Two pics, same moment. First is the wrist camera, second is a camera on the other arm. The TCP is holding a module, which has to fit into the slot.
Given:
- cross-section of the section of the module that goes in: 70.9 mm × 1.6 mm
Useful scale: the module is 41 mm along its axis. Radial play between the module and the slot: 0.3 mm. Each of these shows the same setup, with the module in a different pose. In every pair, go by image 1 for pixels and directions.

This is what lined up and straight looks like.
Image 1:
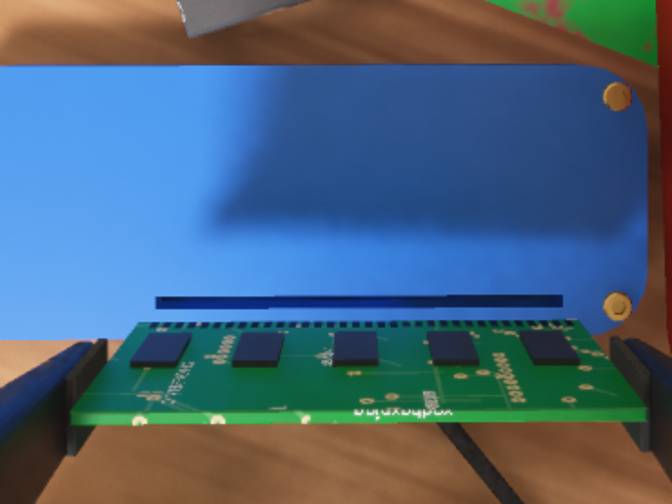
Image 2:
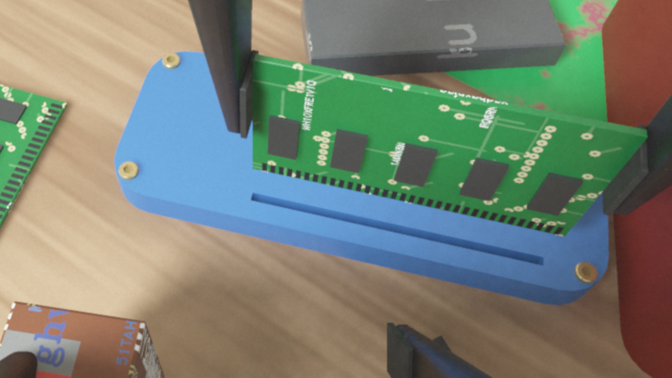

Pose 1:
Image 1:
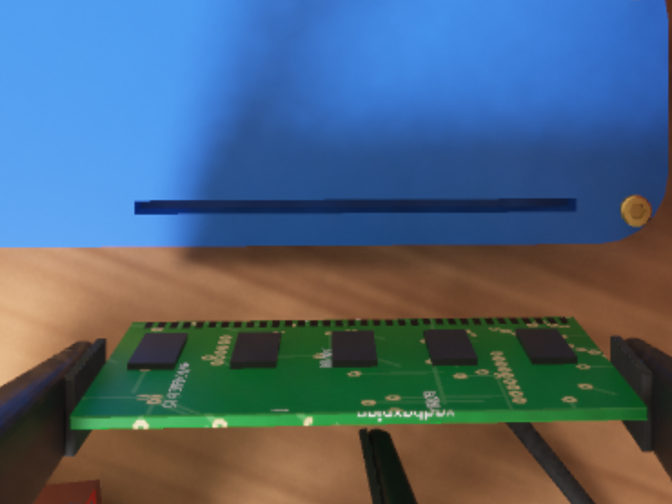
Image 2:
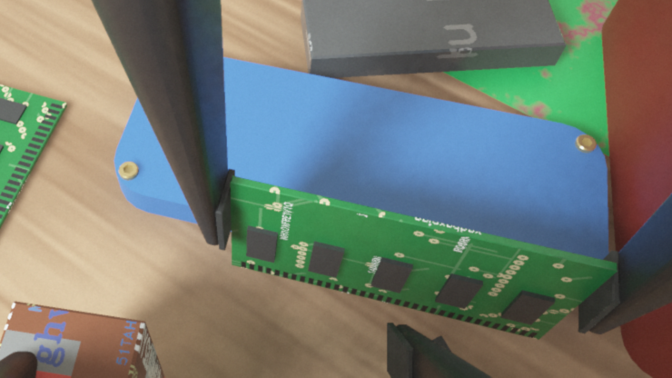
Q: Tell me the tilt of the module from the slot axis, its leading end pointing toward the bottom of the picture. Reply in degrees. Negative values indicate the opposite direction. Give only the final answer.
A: -0.4
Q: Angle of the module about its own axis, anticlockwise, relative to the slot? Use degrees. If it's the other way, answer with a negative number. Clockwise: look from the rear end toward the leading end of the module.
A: 0.0
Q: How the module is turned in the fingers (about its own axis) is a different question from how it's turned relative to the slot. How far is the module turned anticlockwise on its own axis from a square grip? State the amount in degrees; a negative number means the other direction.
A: 0.0
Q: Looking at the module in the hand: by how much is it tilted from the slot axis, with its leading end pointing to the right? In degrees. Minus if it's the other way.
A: -0.9

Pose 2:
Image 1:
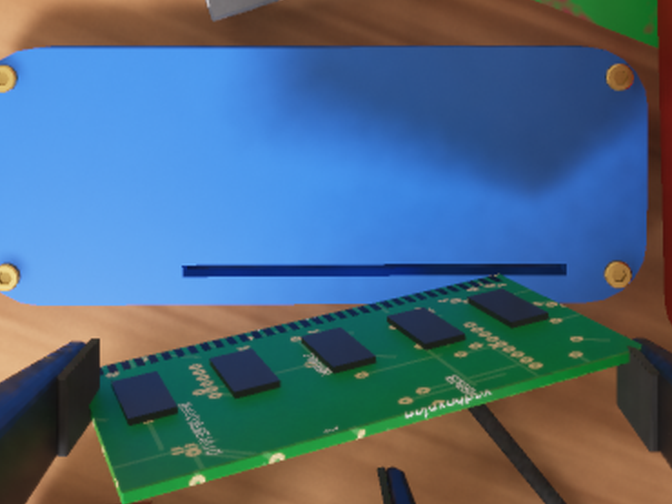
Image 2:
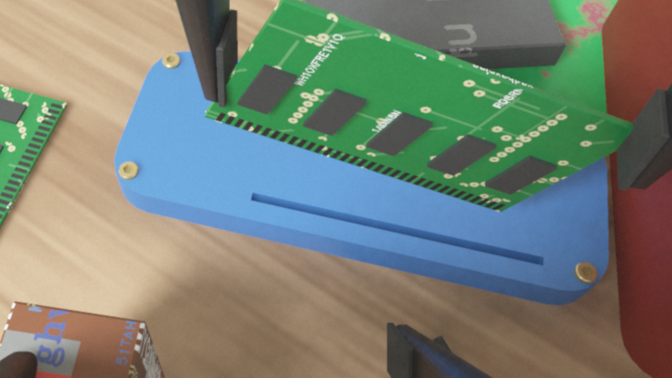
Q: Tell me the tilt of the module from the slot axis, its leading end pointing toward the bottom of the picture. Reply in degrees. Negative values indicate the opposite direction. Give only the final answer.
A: -0.1
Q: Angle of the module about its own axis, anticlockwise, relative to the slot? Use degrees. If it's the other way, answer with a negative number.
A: 6.1
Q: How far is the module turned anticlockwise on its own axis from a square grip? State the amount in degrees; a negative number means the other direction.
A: 6.1
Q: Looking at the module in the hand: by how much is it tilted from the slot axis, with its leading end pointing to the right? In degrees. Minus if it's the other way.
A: -21.3

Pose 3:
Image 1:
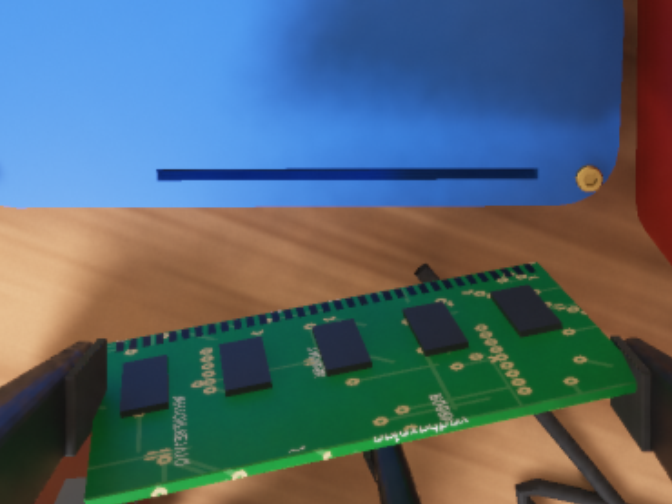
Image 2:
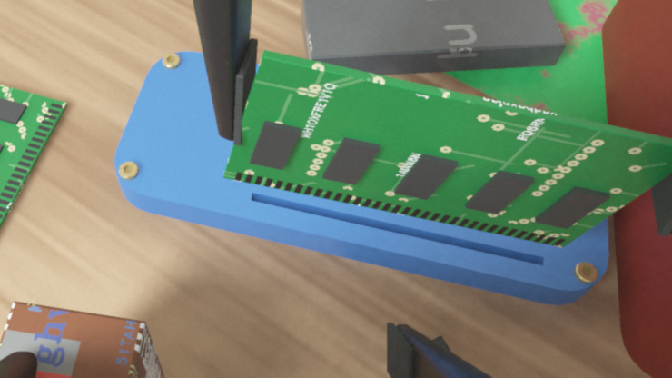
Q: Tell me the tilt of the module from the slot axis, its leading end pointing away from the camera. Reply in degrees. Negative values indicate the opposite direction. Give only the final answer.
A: 0.6
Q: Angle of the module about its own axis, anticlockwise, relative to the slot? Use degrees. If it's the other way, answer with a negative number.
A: 6.5
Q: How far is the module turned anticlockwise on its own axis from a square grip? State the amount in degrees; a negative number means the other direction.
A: 6.5
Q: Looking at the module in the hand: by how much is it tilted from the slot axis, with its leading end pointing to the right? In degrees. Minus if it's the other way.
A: -10.5

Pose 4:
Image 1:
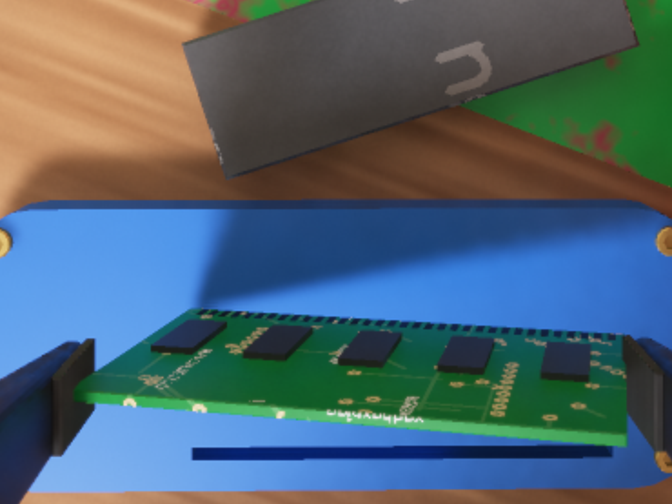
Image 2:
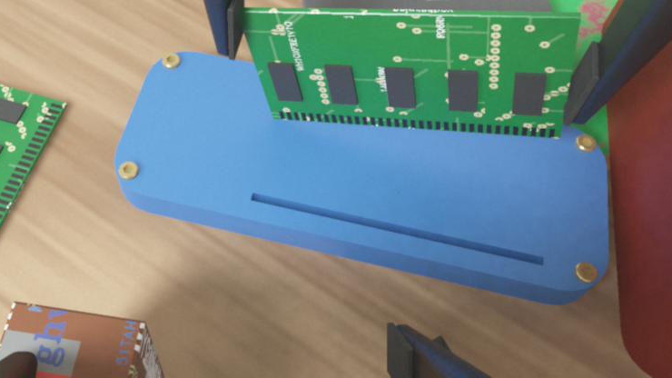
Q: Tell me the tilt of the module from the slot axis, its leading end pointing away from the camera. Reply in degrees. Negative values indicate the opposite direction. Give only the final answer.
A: 1.6
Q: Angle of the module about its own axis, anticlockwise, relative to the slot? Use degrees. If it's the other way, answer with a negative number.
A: 0.1
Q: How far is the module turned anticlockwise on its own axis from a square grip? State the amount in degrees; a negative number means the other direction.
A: 0.0
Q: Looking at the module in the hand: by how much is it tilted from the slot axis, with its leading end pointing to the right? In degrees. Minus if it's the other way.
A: 13.4

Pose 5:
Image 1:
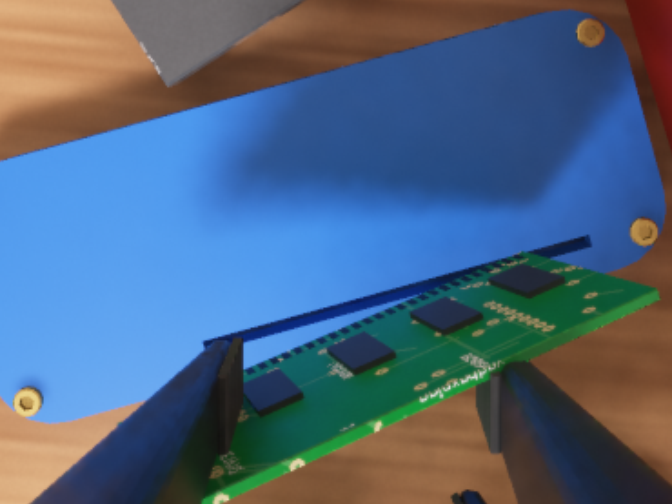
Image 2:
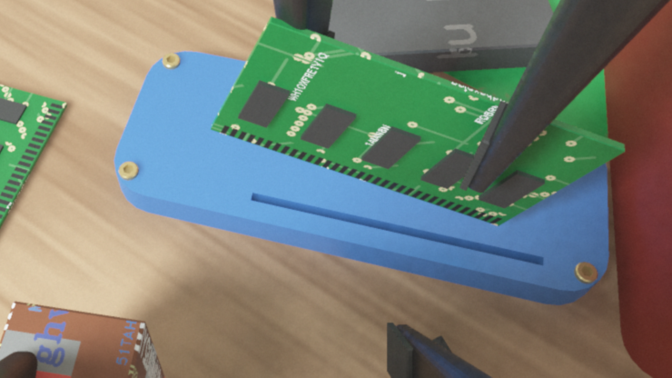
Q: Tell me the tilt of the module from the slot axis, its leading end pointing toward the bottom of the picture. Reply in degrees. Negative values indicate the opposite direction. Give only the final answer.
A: 4.1
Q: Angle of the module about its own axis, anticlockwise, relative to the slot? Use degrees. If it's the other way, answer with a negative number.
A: 2.9
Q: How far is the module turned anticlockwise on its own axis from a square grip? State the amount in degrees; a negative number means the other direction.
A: 18.6
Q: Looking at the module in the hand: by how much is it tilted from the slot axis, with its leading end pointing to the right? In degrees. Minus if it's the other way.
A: -17.2
